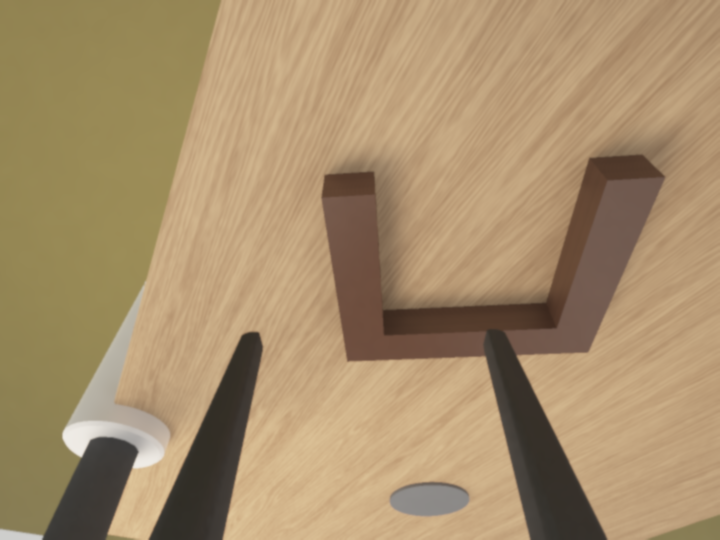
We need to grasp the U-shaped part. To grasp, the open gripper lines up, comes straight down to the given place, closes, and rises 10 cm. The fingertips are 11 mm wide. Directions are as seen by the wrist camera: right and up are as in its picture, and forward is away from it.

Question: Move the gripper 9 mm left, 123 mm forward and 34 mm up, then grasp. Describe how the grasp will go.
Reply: It's held firmly, and lifts cleanly.
